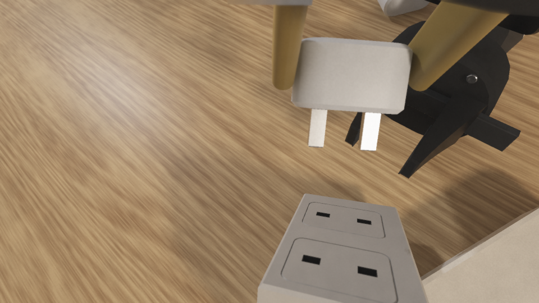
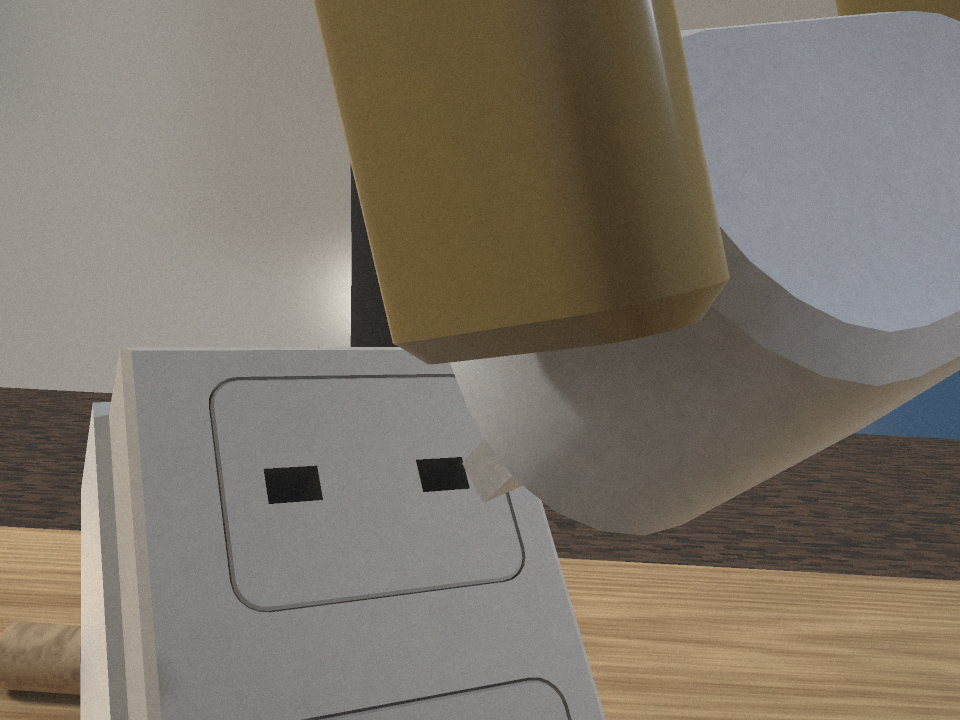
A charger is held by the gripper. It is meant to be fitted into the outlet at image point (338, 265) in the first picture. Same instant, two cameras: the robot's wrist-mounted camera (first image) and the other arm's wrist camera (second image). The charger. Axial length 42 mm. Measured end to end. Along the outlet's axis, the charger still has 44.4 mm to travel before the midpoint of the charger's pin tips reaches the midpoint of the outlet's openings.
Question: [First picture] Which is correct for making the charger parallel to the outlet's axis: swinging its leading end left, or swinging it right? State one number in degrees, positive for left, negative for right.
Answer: 0

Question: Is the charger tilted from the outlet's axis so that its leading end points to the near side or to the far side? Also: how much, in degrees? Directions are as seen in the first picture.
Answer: Near side, 2 deg

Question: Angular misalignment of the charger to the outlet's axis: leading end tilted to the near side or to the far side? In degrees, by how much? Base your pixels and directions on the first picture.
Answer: Near side, 2 deg

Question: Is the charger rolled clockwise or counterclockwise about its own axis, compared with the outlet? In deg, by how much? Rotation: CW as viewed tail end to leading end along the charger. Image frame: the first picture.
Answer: Counterclockwise, 17 deg

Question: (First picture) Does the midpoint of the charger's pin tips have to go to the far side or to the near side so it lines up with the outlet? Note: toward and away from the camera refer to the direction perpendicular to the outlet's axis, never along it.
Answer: Near side

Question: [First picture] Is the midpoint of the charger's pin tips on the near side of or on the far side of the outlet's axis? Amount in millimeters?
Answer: Far side, 16 mm

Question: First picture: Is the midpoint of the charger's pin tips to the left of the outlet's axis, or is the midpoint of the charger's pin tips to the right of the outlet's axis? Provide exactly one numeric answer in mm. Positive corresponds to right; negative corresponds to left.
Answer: -5

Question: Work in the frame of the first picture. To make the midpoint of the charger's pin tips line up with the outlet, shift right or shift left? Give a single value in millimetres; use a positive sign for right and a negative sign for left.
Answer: 5
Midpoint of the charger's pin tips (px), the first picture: x=340, y=148
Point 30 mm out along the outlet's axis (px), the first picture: x=347, y=195
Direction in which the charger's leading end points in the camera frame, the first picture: [-0.07, 0.98, 0.20]
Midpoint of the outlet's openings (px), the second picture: x=371, y=479
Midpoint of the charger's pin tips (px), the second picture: x=586, y=436
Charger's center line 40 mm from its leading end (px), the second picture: x=896, y=163
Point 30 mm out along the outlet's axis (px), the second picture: x=449, y=369
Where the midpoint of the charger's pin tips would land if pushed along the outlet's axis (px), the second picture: x=428, y=587
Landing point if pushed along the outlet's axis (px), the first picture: x=329, y=243
